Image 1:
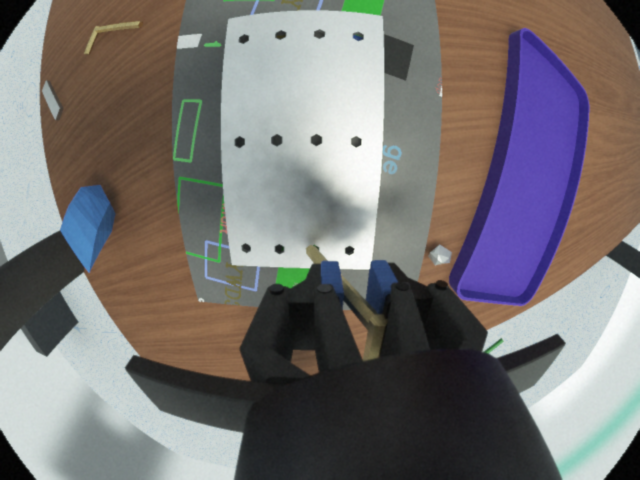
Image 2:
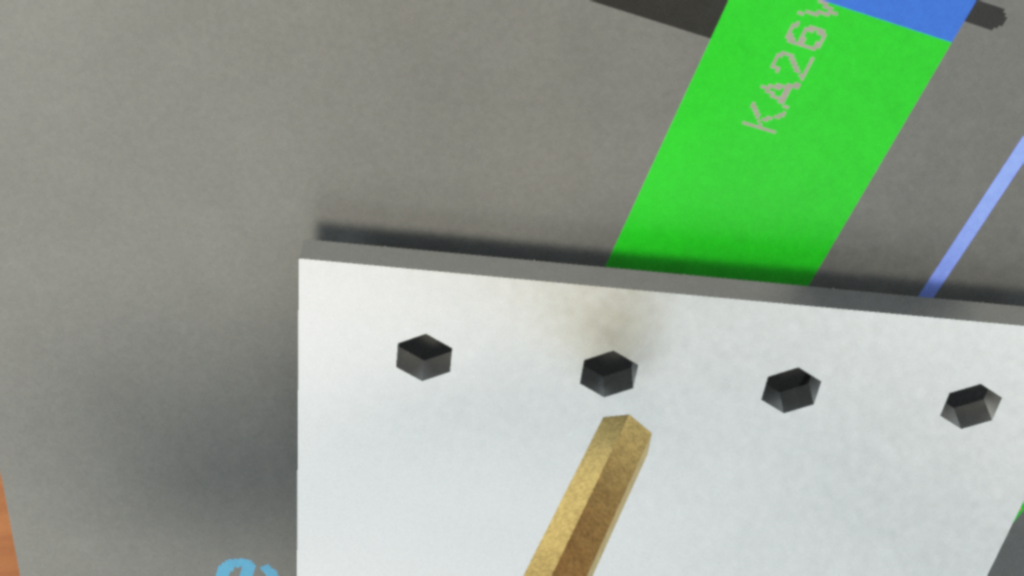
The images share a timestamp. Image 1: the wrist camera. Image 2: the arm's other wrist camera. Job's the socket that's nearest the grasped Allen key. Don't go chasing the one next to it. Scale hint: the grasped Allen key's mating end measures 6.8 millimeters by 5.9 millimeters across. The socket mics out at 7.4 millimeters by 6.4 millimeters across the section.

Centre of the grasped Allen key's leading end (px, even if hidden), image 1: (310, 249)
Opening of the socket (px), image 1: (314, 250)
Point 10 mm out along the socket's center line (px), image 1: (314, 257)
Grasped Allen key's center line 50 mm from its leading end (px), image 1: (349, 295)
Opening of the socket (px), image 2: (608, 374)
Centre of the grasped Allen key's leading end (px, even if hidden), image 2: (626, 433)
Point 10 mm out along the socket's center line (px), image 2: (612, 433)
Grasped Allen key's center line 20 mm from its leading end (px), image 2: (567, 556)
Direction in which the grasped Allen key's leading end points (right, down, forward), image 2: [0.37, -0.56, 0.74]
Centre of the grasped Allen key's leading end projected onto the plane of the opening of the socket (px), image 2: (623, 395)
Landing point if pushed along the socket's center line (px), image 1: (310, 245)

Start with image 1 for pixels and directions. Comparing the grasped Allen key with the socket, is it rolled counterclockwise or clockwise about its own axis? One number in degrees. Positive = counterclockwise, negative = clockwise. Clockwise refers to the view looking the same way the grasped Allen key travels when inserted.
+1

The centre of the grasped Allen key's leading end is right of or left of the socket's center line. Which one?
Left

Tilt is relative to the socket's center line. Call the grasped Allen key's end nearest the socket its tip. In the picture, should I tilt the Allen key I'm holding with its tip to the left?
No

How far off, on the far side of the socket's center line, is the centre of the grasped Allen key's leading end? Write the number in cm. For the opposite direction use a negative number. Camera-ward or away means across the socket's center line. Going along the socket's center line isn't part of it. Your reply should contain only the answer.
-0.30

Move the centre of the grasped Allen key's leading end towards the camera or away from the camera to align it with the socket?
Away

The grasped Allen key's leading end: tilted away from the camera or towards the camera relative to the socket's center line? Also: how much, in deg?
Away, 3 degrees
